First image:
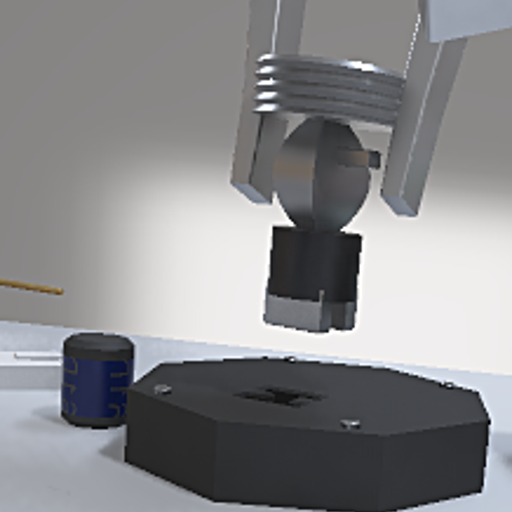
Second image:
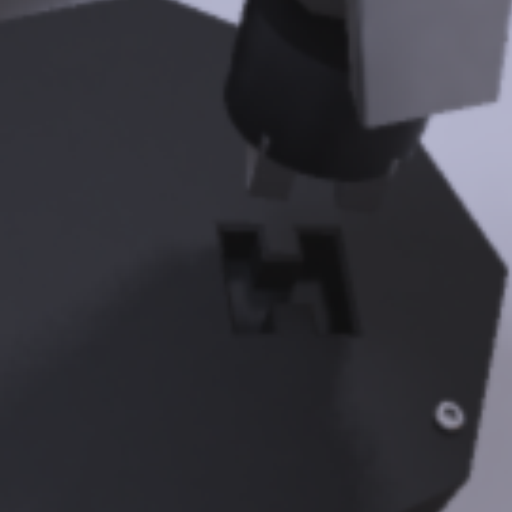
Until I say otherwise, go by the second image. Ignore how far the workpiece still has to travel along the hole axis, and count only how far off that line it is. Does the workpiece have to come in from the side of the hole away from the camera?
Yes

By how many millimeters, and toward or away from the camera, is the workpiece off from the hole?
5.4 mm away from the camera.

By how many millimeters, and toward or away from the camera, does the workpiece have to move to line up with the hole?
5.4 mm toward the camera.

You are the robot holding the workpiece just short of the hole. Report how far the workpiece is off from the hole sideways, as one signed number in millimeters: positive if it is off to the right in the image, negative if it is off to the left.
-3.6 mm

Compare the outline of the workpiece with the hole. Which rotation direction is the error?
Clockwise

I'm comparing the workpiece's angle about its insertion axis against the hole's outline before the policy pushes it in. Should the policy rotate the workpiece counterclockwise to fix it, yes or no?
Yes.

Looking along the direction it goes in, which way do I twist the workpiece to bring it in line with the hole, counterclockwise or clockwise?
Twist it 7° counterclockwise.

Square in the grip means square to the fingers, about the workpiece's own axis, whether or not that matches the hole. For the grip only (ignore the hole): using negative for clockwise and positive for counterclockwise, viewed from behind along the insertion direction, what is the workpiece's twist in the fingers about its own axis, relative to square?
-10°
